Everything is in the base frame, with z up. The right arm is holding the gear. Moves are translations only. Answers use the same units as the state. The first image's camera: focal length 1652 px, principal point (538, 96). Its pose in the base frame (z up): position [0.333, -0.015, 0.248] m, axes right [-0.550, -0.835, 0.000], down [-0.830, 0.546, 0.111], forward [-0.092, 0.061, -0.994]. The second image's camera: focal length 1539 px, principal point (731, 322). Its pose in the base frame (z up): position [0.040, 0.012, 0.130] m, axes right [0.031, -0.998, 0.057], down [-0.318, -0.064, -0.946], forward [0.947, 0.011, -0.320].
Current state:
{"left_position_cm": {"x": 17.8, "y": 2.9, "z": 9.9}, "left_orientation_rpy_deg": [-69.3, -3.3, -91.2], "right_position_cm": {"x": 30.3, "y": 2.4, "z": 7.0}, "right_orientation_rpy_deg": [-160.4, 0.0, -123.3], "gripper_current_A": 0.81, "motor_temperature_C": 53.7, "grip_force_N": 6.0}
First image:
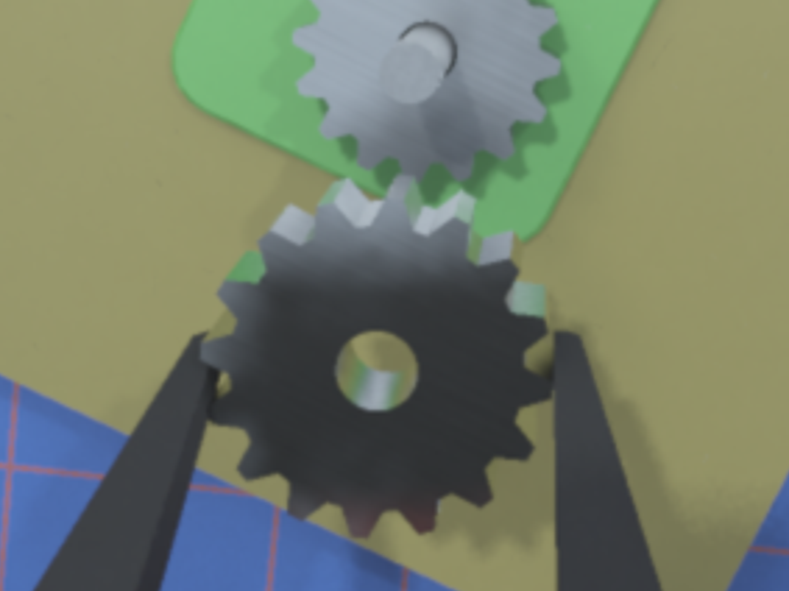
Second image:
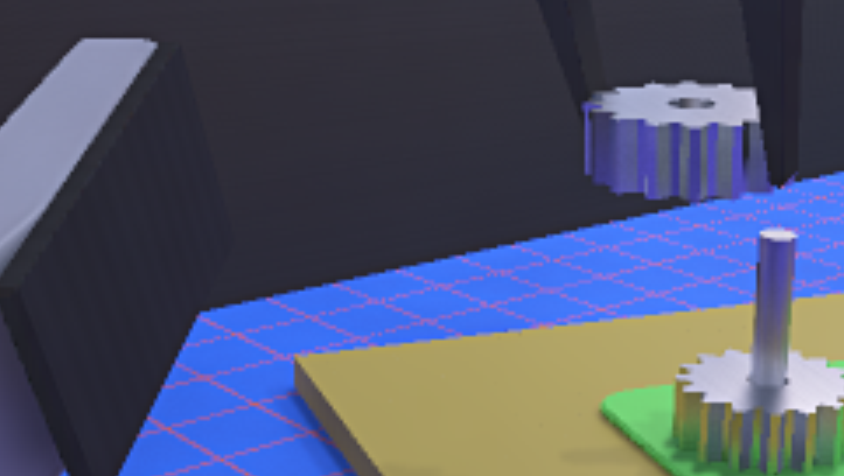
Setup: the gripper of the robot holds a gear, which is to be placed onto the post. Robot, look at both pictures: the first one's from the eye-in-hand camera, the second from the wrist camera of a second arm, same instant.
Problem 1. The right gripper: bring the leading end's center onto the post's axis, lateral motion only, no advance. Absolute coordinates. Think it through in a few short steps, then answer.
Now at {"x": 30.3, "y": 2.4, "z": 7.0}
Move by {"x": 2.3, "y": -1.6, "z": 0.0}
x: 30.3 + 2.3 = 32.6
y: 2.4 - 1.6 = 0.8
z: 7.0 + 0.0 = 7.0
So: {"x": 32.6, "y": 0.8, "z": 7.0}

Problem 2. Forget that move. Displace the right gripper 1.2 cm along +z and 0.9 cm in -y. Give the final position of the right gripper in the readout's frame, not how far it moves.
{"x": 30.3, "y": 1.5, "z": 8.2}

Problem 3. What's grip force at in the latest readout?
6.0 N
